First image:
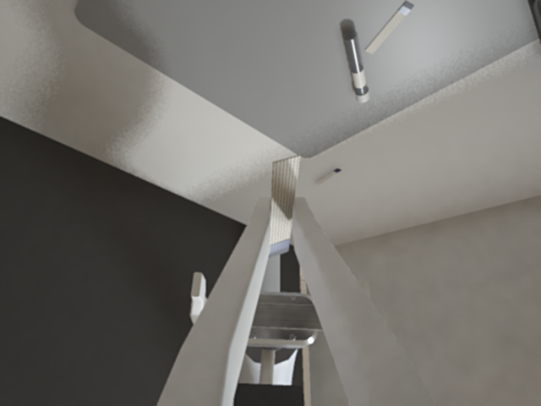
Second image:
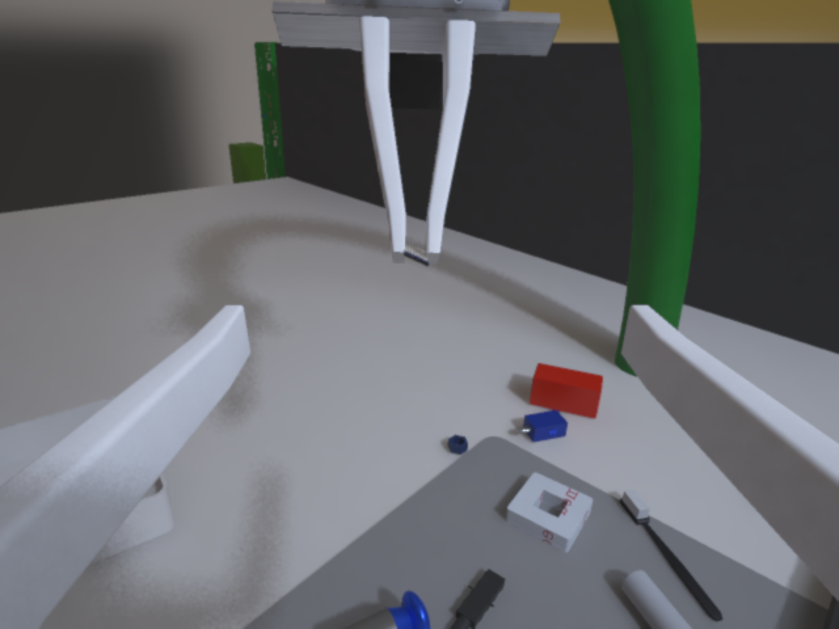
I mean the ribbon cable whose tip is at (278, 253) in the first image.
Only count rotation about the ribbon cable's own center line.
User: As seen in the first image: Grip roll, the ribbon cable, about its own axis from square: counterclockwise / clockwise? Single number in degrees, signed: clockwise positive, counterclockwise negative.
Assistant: -23.5
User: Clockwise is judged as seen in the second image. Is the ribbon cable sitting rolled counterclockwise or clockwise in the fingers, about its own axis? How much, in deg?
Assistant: clockwise, 23.5°
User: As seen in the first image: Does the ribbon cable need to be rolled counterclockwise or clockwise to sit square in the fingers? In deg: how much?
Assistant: clockwise, 23.5°
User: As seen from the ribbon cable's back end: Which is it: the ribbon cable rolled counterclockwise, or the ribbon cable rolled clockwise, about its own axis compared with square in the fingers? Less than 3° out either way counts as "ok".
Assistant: counterclockwise
